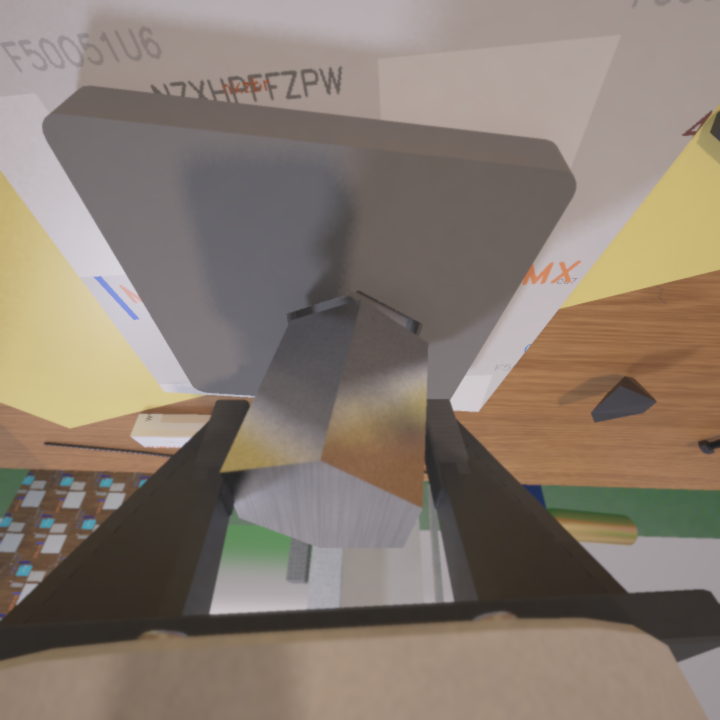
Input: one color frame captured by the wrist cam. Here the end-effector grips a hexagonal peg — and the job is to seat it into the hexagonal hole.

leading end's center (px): (356,360)
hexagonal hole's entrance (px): (353,342)
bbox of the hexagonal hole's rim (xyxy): [290, 295, 418, 377]
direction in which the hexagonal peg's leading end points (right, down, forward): [0.14, -0.70, 0.70]
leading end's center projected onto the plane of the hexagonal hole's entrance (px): (357,334)
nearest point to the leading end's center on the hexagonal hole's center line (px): (351,368)
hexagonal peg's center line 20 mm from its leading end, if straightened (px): (353,427)
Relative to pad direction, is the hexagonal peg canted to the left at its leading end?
no
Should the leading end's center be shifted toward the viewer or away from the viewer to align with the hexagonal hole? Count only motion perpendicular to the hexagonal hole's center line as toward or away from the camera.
away
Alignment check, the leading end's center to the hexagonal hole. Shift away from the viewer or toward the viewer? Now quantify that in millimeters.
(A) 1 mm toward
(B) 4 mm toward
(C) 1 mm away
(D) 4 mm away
D
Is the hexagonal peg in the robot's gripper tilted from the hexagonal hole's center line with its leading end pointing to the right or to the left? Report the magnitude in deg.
8° right
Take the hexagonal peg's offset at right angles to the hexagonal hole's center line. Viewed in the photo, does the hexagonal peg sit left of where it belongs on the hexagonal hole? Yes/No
No
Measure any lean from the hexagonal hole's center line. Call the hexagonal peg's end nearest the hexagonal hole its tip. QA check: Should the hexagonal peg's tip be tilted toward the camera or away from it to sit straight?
The tip should be tilted 10° toward the camera.
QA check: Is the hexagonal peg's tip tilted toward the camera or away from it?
The tip is tilted 10° away from the camera.
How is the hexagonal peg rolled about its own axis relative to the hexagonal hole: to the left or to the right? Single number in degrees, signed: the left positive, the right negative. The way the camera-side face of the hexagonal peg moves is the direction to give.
1
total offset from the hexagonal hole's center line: 4 mm
